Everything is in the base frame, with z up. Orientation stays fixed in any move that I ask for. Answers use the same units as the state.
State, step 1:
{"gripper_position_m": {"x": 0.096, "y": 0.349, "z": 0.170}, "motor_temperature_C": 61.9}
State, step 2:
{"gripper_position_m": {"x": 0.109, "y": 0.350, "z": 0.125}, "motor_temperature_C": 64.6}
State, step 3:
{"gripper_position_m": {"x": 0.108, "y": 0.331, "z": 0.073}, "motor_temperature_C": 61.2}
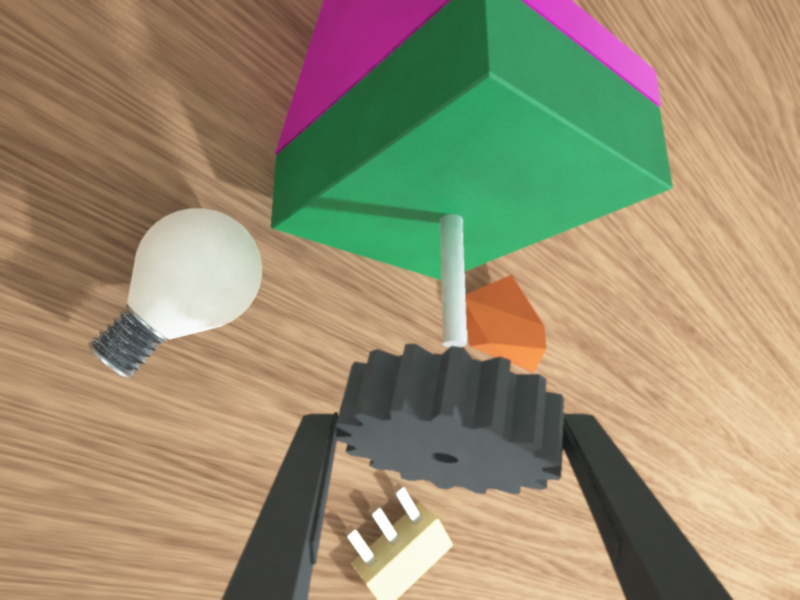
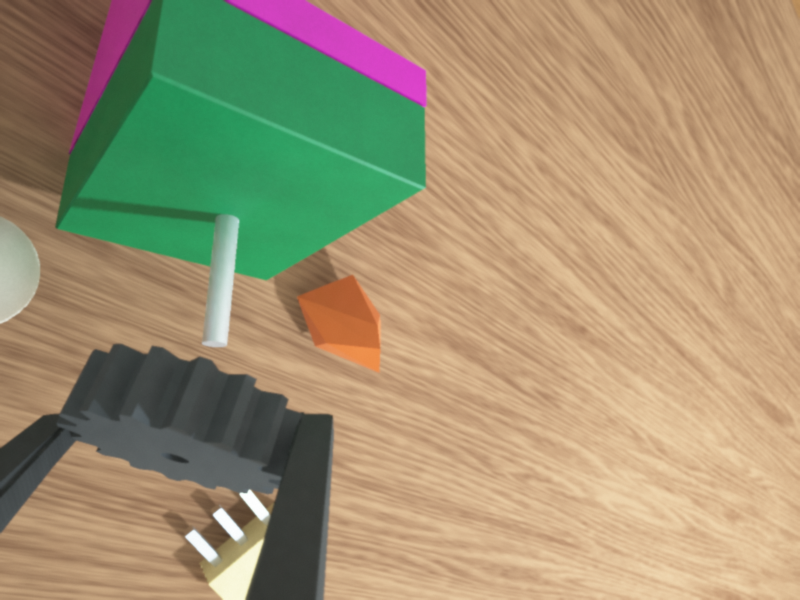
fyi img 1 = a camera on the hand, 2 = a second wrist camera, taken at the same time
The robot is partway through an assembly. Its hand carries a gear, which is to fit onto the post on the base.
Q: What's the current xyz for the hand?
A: {"x": 0.108, "y": 0.331, "z": 0.073}

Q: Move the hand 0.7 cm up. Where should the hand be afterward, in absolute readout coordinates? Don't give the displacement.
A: {"x": 0.108, "y": 0.331, "z": 0.080}

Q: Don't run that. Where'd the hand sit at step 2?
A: {"x": 0.109, "y": 0.350, "z": 0.125}
